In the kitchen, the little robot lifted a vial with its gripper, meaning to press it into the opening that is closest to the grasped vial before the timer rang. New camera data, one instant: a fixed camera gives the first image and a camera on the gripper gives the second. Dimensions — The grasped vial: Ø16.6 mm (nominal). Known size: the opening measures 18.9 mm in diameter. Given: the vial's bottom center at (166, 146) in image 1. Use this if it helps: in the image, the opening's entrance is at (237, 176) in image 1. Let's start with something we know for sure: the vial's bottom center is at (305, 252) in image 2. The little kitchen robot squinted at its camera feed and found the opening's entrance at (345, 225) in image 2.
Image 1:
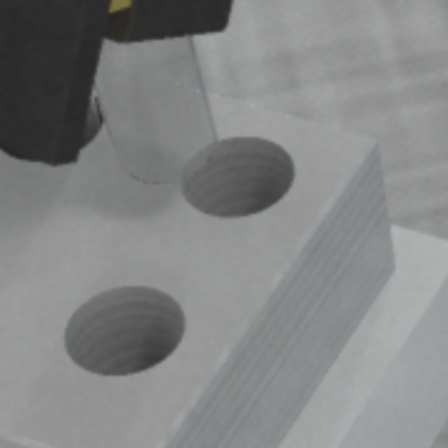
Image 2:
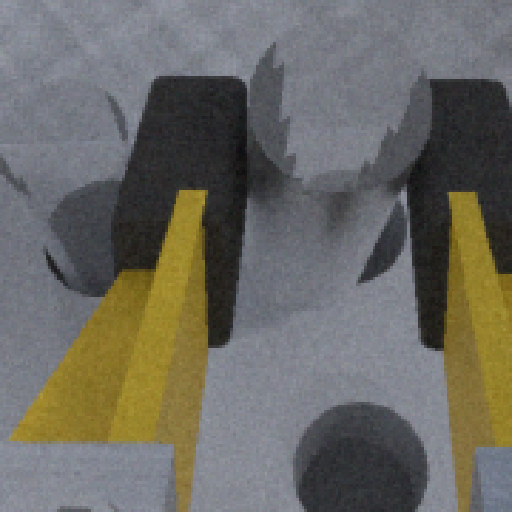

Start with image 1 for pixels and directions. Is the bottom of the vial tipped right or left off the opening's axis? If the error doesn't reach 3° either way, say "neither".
neither

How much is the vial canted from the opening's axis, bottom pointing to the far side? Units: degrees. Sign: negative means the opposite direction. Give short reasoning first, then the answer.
If it were straight, the vial would be seen about 46° from end-on
It's seen about 39° from end-on
Its tail end leans 46 - 39 = 7° to the near side, so its bottom points to the far side
So: +7

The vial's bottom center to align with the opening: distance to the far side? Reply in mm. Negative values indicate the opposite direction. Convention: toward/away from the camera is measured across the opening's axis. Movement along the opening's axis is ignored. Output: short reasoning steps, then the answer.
Image 1: bottom at (166, 146), opening at (237, 176)
Image 2: bottom at (305, 252), opening at (345, 225)
Let g be the gap along the axis, d the offset away from image 1's camera, and s the offset to the right in image 1
s ≈ -10.1 mm
In image 1 it looks 6.9 mm out along the axis: 0.71 g + 0.7 d + 0.01 s = 6.9
In image 2 it looks -5.4 mm across the axis (right is positive): -0.68 d + 0.73 s = -5.4
Solving: g = 12.7 mm, d = -2.9 mm
So: +2.9
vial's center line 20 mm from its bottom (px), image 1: (145, 68)
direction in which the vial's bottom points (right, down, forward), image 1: [0.00, 0.62, 0.78]
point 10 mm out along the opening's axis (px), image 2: (346, 201)
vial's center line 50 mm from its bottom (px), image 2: (329, 152)
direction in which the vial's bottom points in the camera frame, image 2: [-0.07, 0.32, 0.94]
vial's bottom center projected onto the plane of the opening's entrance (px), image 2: (306, 280)
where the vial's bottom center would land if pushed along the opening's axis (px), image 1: (178, 200)

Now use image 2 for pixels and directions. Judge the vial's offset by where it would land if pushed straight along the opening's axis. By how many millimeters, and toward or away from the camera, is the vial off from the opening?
8.7 mm toward the camera.

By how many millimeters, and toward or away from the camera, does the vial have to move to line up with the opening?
8.7 mm away from the camera.
